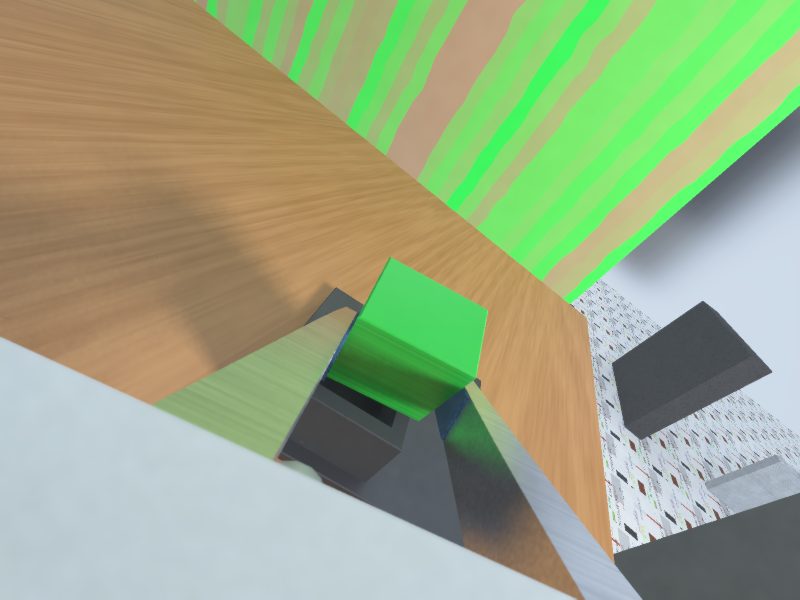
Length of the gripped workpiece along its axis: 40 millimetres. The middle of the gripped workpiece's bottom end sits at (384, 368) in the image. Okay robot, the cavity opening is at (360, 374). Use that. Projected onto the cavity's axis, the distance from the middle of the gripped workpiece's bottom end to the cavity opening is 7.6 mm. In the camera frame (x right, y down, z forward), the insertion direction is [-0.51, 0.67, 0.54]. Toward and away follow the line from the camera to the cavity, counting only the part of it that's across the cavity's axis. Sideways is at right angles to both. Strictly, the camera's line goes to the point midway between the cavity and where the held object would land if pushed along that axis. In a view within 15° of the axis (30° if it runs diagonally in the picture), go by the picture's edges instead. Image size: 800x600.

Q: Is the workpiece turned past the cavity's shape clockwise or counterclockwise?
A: counterclockwise
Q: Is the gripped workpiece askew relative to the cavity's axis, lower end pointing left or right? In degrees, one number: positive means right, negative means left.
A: 1
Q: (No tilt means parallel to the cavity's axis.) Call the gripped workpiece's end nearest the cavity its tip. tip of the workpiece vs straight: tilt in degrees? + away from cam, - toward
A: +15°
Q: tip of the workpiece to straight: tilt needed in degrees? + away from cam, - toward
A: -15°
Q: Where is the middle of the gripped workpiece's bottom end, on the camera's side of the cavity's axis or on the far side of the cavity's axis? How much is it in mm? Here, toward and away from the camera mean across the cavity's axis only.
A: far side, 3.1 mm
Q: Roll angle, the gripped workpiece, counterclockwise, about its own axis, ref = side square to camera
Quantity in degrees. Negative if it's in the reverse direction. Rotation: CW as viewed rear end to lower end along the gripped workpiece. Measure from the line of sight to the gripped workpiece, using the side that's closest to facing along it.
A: 15
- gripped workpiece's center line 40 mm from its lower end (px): (430, 312)
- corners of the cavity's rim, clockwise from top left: (333, 328), (408, 375), (391, 427), (301, 373)
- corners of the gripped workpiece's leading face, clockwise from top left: (356, 322), (433, 362), (416, 419), (328, 376)
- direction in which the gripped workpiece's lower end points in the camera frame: [-0.38, 0.56, 0.74]
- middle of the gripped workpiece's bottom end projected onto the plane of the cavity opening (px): (375, 379)
